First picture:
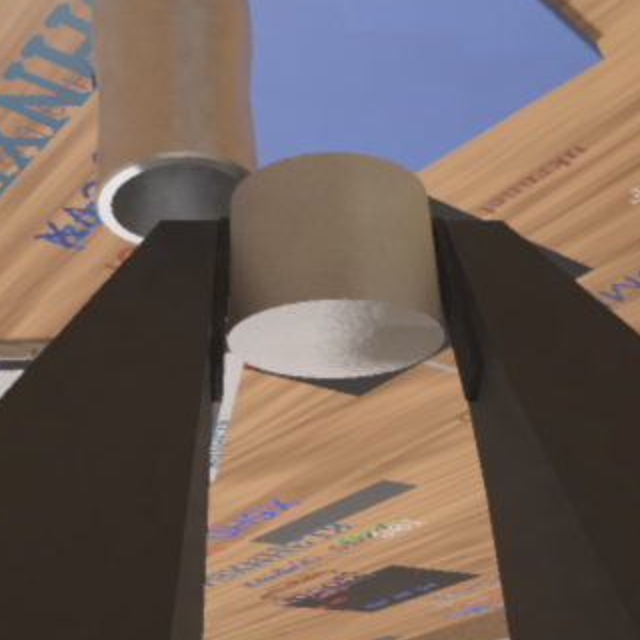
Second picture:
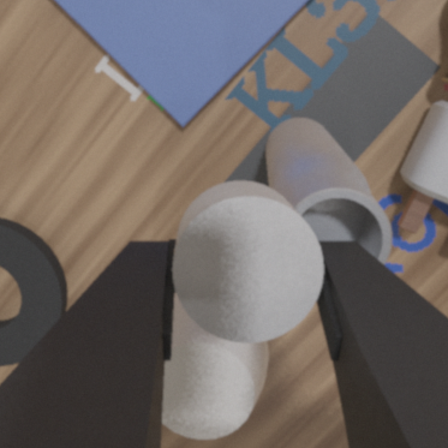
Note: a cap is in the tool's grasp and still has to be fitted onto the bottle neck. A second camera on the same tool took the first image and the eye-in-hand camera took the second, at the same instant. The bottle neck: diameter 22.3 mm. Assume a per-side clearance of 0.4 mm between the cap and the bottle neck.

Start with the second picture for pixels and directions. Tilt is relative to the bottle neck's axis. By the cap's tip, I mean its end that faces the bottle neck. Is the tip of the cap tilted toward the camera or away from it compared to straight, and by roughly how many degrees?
Away from the camera, 4.2°
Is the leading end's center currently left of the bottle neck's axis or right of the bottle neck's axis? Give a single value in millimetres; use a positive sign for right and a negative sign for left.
-19.5
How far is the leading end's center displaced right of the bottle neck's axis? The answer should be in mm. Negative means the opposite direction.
-19.5
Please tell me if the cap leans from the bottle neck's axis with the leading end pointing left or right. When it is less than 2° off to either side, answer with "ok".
left
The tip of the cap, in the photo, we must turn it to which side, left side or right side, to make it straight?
right
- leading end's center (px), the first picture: (328, 203)
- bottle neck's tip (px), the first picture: (179, 205)
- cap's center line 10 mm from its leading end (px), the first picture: (331, 272)
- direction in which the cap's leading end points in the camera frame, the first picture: [0.00, -0.81, 0.58]
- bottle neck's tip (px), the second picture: (337, 240)
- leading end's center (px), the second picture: (240, 243)
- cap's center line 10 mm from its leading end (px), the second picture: (243, 256)
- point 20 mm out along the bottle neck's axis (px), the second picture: (353, 279)
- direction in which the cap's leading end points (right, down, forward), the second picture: [0.00, -0.12, 0.99]
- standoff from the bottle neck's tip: 1.8 mm
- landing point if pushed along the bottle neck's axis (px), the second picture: (240, 240)
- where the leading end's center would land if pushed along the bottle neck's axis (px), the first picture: (326, 191)
